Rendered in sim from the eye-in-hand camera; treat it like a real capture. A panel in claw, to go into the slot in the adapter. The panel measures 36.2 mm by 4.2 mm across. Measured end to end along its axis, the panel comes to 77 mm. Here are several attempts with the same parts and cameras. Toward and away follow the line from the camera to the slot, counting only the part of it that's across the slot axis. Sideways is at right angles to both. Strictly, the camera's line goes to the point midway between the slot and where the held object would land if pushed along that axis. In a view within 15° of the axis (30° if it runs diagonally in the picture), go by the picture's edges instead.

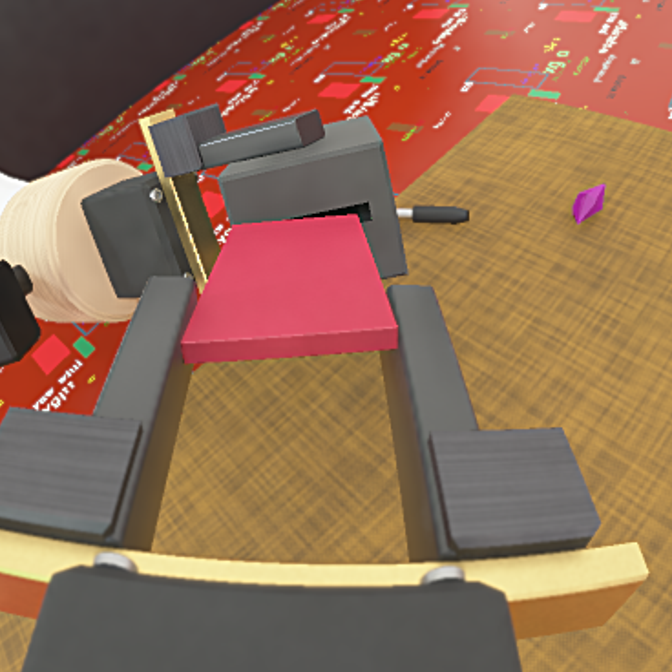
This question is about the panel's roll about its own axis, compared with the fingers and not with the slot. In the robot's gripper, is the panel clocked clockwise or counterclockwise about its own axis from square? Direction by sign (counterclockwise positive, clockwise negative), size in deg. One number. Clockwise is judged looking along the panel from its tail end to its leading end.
7

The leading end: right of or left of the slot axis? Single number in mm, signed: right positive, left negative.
-3

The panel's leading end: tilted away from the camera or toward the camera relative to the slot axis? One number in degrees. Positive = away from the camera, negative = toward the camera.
3
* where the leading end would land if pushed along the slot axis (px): [295, 225]
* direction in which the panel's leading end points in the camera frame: [0.06, -0.33, 0.94]

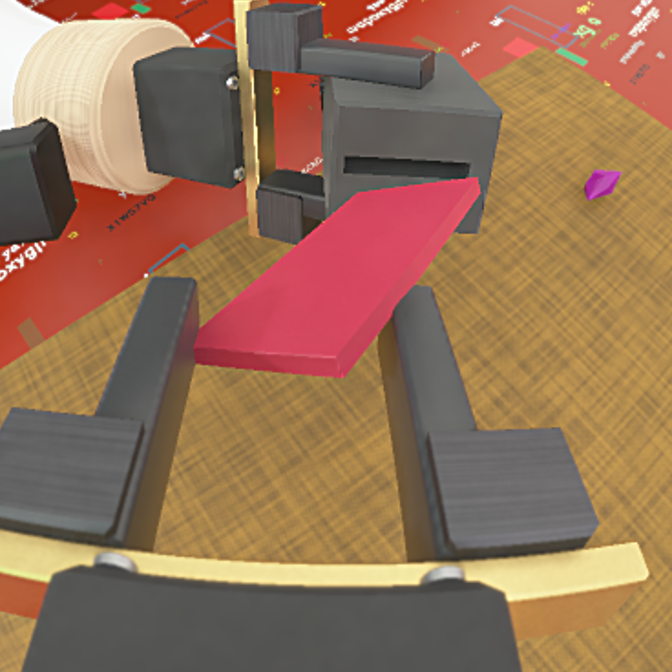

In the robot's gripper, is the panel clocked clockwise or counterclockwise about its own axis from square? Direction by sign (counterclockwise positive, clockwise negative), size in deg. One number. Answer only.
25

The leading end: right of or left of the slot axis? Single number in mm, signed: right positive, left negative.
0

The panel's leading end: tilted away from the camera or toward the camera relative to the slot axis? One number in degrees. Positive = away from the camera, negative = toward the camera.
14
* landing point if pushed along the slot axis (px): [408, 168]
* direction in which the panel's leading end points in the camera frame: [0.55, -0.48, 0.68]

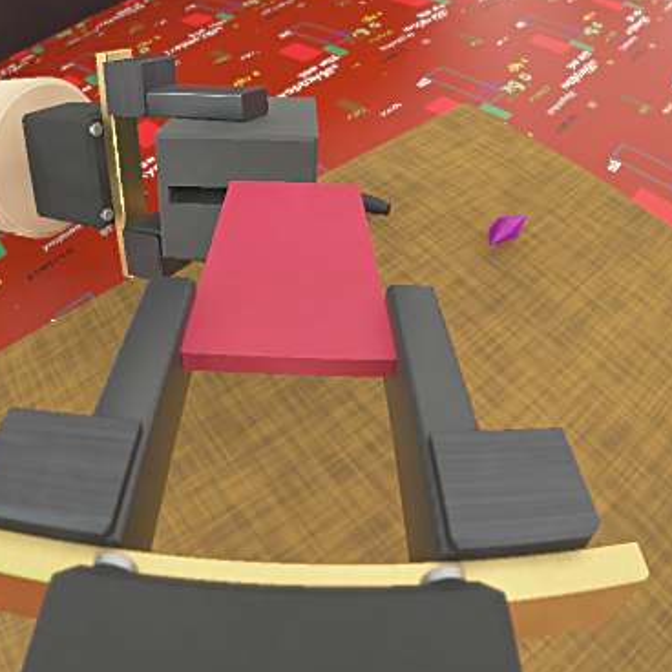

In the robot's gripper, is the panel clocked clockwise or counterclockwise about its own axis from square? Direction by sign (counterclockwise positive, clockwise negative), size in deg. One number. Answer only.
0

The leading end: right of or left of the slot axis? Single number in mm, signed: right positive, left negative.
18

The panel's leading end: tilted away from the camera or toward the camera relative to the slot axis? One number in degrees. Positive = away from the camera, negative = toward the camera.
-3
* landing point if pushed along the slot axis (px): [294, 178]
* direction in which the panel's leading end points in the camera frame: [0.05, -0.51, 0.86]

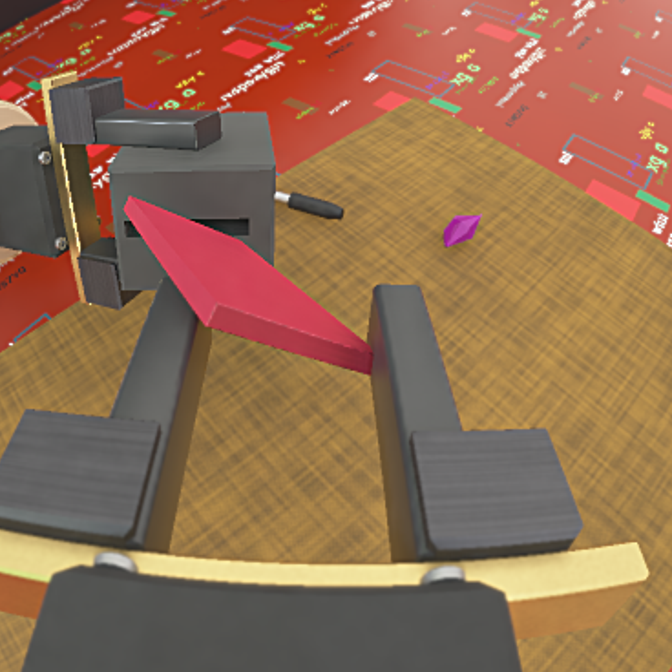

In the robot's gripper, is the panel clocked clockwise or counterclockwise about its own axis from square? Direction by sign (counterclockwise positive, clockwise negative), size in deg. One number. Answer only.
-27

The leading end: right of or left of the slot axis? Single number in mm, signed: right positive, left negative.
-1

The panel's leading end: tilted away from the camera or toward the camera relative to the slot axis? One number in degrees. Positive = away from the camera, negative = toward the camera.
13
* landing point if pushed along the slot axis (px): [185, 214]
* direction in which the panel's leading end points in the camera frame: [-0.40, -0.33, 0.86]

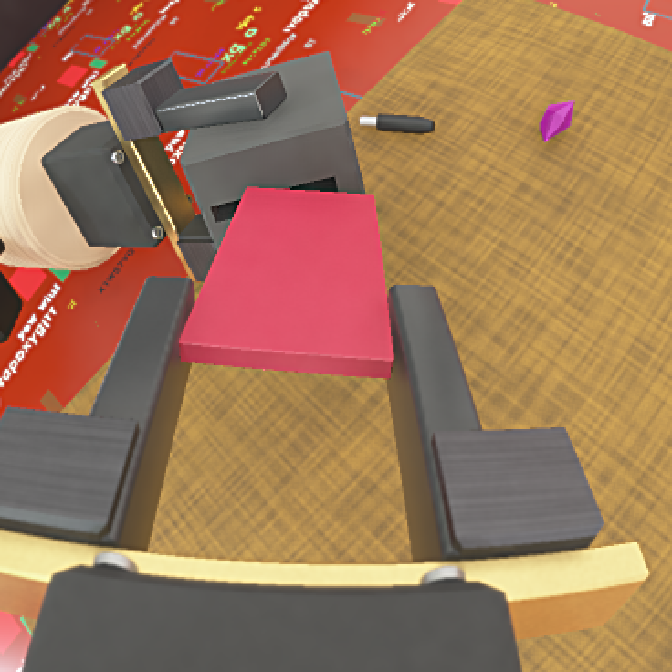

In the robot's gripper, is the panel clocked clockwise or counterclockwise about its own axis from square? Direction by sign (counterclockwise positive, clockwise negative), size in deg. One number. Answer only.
0

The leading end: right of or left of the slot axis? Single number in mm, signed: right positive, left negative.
10

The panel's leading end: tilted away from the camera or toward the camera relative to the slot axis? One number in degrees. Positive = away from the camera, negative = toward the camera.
10
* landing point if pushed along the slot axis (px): [309, 191]
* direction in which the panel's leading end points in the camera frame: [0.12, -0.47, 0.87]
